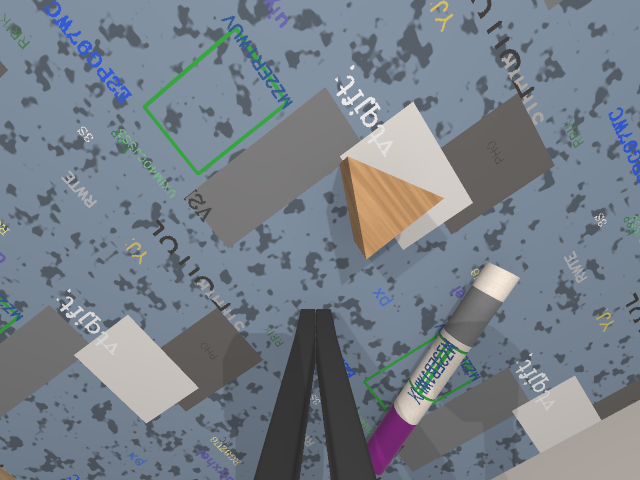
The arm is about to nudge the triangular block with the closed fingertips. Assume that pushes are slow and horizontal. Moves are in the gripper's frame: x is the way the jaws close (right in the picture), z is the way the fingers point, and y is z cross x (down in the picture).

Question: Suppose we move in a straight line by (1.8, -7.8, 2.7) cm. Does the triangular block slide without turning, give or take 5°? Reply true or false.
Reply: false
